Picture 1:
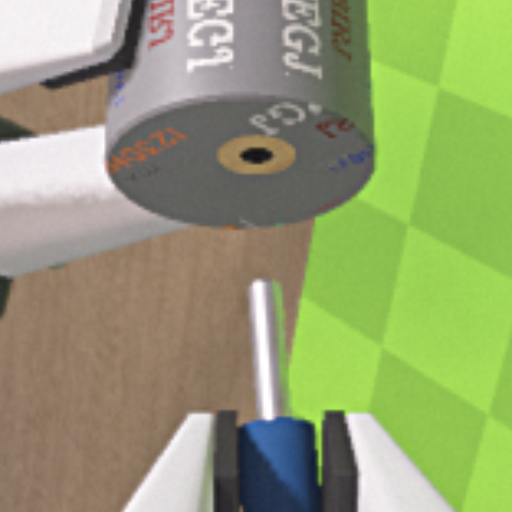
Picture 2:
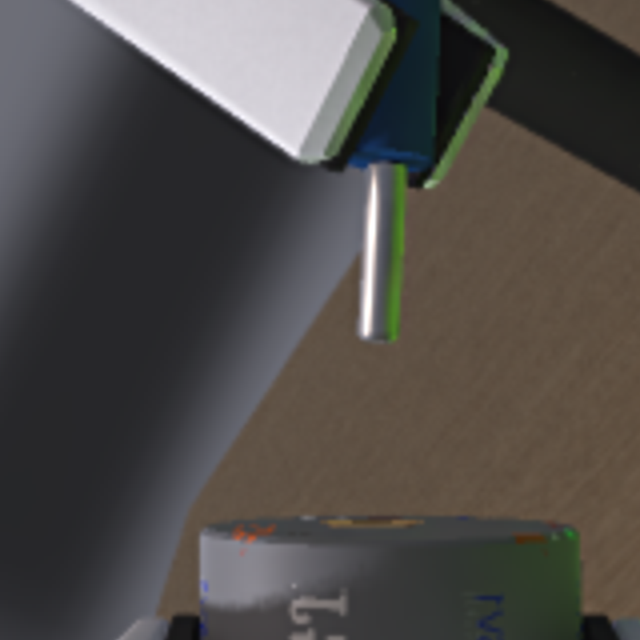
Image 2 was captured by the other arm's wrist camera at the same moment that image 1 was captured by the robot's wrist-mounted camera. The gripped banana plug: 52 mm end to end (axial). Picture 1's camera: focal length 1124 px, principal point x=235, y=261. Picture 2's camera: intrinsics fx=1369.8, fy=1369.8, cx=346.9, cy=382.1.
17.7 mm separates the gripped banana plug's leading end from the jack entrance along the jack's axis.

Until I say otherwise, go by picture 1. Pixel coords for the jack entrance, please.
x=256, y=155
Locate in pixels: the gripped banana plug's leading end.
x=264, y=283
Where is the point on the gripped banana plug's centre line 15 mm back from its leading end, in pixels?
x=273, y=403
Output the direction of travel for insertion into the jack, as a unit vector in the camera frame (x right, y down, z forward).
[0.00, -0.91, 0.41]
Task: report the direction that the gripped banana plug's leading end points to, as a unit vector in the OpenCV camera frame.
[-0.06, -0.92, 0.40]
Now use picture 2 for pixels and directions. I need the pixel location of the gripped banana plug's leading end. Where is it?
x=378, y=342
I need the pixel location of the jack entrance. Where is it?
x=371, y=522
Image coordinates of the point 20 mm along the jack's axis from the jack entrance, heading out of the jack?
x=371, y=317
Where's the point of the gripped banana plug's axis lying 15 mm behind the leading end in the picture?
x=385, y=191
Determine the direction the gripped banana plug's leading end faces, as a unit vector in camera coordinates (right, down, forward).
[-0.05, 1.00, -0.07]
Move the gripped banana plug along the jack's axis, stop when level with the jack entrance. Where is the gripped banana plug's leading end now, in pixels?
x=378, y=522
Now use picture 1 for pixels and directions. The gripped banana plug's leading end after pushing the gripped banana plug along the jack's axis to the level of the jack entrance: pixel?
x=262, y=155
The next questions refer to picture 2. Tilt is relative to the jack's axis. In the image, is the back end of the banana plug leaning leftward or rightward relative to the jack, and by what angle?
Rightward, 3°
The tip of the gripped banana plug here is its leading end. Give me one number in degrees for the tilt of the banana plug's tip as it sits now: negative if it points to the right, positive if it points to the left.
+3°
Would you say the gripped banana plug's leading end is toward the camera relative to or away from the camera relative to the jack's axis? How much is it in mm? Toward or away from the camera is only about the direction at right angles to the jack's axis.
1 mm away
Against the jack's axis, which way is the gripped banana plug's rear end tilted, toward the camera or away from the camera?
away
